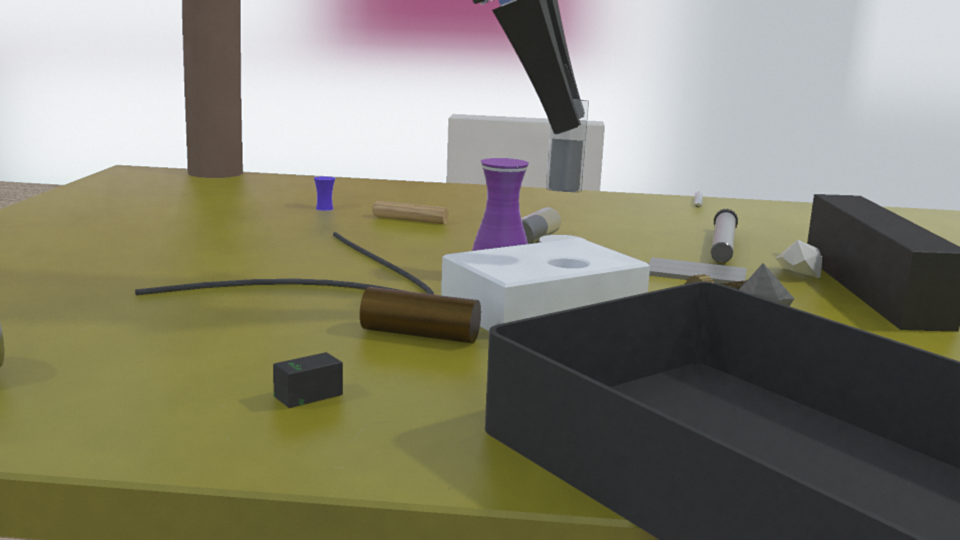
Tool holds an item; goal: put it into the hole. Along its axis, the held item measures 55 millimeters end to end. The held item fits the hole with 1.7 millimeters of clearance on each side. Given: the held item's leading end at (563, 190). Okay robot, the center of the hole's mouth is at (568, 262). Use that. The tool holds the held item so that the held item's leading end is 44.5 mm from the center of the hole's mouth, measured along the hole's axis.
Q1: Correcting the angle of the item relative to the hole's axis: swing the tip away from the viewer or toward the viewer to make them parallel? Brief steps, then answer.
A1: If it were straight, the item would be seen about 79° from end-on
It's seen about 87° from end-on
Its rear end leans 87 - 79 = 8° away from the viewer, so its tip points toward the viewer
Answer: Away
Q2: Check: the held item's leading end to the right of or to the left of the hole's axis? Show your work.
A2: Tip at (563, 190), hole at (568, 262)
Gap along the axis ≈ 44.5 mm
Pushed straight in, it lands at (559, 261)
Its miss has a component of 9.1 px to the left
Scale that way ≈ 1.62 px/mm
Offset = 9.1 / 1.62 = 5.6 mm
Answer: Left
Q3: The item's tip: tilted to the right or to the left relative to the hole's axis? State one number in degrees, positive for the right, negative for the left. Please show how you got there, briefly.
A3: Tip at (563, 190)
30 mm back along its center line: (567, 141)
If it were straight, that would be at (566, 141)
The difference has a component of 0.6 px to the right
At about 1.67 px/mm, that's 0.6 / 1.67 = 0.4 mm
Its rear end leans asin(0.4 / 30) = 1° that way, so its tip points to the left
Answer: -1
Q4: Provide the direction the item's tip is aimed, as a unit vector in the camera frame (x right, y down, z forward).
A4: [-0.07, 0.99, 0.14]
